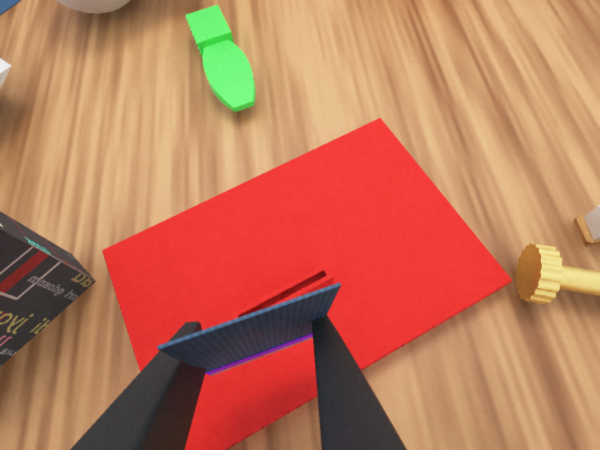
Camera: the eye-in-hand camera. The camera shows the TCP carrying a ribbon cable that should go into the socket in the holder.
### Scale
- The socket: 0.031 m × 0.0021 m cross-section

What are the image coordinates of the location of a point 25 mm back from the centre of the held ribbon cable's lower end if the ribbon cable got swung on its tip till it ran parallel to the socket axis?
(247, 340)
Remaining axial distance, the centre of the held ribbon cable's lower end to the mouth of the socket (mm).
11.5 mm
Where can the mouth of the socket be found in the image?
(282, 295)
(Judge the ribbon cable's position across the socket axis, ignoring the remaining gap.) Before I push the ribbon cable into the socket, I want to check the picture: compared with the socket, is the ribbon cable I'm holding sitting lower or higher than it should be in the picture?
lower
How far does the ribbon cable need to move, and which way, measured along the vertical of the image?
19.4 mm toward the top
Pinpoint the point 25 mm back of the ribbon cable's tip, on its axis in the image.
(260, 340)
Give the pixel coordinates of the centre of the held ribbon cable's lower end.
(264, 354)
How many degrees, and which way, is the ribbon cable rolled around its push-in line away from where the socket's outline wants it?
8° clockwise.
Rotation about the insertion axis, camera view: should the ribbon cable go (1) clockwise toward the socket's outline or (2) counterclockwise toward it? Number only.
2
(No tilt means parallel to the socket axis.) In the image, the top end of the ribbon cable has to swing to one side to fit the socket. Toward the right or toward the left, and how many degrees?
Toward the left, 6°
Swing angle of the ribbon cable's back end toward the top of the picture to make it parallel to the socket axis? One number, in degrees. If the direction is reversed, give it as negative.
0
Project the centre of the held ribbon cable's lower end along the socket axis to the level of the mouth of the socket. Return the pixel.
(270, 359)
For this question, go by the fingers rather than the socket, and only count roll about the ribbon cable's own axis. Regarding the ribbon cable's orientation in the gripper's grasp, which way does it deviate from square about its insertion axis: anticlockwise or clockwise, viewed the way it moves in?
Anticlockwise
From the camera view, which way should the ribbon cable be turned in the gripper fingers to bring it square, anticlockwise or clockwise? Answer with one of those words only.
clockwise
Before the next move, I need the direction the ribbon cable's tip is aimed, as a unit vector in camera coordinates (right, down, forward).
[-0.05, 0.44, 0.90]
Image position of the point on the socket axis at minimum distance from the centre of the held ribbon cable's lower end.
(278, 285)
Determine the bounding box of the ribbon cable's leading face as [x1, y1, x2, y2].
[211, 334, 315, 375]
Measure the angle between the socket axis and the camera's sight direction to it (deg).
16°
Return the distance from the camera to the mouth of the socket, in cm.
12.9 cm
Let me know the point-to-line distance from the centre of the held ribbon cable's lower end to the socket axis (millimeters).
19.7 mm
